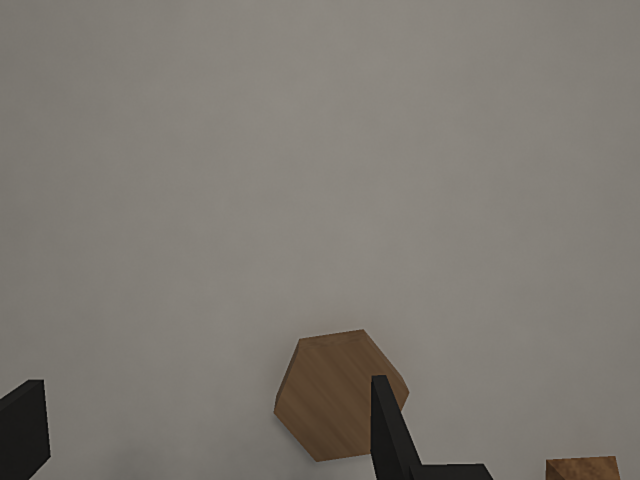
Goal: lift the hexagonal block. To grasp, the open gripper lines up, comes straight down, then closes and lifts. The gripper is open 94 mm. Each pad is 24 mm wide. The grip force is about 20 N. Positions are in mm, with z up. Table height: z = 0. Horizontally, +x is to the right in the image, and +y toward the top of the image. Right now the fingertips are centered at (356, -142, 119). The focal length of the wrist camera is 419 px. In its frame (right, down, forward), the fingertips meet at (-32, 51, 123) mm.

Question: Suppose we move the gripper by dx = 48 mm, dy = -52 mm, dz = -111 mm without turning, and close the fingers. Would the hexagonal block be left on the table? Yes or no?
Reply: No

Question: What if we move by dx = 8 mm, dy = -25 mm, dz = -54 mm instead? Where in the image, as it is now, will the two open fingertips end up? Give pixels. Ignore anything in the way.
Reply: (151, 403) and (370, 400)

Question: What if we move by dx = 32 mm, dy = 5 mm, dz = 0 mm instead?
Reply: (159, 400) and (478, 396)
